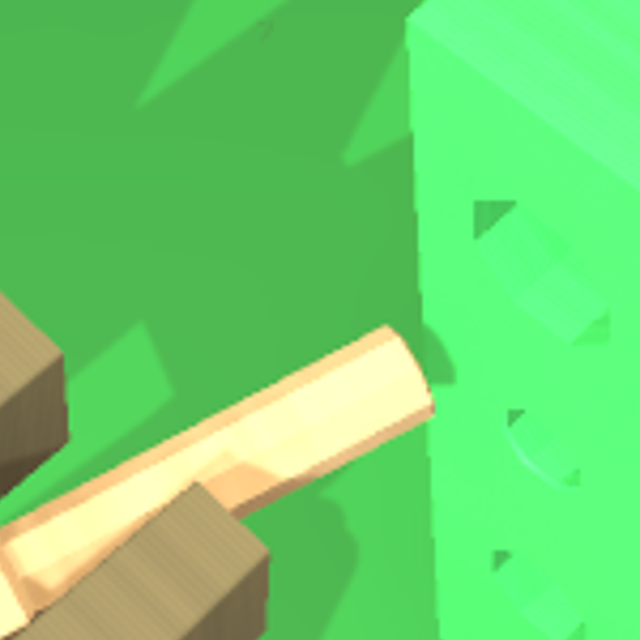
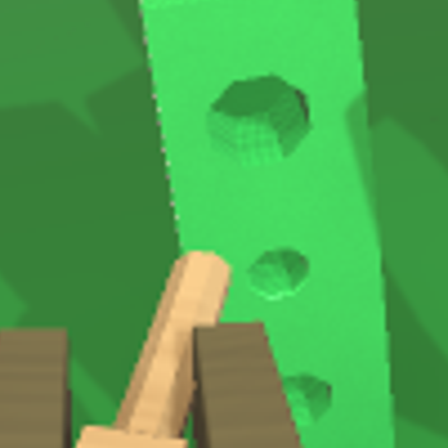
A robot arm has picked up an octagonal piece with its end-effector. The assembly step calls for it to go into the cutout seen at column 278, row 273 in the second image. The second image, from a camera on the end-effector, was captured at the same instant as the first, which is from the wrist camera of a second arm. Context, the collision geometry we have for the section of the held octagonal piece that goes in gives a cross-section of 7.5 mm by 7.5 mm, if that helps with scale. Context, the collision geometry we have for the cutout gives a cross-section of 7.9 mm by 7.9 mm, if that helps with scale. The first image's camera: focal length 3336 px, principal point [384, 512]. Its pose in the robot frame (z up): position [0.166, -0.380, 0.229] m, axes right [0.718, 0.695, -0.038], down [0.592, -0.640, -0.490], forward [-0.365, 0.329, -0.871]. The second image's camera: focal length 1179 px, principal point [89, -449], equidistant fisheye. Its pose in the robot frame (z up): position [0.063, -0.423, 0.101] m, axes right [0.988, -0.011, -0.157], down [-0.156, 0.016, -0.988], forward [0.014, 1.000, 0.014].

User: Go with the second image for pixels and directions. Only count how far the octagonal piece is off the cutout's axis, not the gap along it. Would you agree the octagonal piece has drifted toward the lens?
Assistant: Yes
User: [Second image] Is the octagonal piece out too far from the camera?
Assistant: No
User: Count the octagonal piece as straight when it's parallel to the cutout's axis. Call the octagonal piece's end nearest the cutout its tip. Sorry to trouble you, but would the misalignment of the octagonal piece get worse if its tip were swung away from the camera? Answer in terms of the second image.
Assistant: No
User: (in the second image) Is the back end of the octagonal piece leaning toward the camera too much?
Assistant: No
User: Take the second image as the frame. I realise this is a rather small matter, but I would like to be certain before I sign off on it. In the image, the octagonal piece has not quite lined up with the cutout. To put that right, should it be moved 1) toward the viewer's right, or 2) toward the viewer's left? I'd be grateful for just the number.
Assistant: 1
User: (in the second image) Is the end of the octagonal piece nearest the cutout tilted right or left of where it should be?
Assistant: right
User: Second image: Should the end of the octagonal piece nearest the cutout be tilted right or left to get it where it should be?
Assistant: left
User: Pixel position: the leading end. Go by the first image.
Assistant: [412, 369]
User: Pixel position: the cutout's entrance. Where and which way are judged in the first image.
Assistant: [540, 450]
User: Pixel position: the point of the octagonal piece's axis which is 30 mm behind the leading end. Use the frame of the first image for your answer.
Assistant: [75, 547]
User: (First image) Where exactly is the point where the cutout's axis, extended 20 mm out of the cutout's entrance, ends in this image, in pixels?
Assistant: [365, 613]
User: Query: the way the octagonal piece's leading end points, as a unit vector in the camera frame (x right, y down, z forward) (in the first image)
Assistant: [0.87, -0.47, 0.13]
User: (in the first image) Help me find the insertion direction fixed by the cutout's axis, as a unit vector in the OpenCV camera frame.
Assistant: [0.69, -0.64, 0.33]
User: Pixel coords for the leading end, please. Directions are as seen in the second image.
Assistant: [203, 270]
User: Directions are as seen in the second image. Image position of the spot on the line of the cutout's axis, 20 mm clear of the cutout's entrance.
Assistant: [303, 356]
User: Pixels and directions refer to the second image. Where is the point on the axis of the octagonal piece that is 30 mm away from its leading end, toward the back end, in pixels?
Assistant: [150, 427]
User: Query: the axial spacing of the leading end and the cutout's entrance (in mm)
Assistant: 3.7 mm
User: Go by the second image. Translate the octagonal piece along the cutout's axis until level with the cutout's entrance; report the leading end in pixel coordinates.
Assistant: [200, 256]
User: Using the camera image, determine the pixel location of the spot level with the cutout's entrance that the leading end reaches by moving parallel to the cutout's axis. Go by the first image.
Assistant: [445, 340]
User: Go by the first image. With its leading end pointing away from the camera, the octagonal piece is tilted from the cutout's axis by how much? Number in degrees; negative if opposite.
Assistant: -12
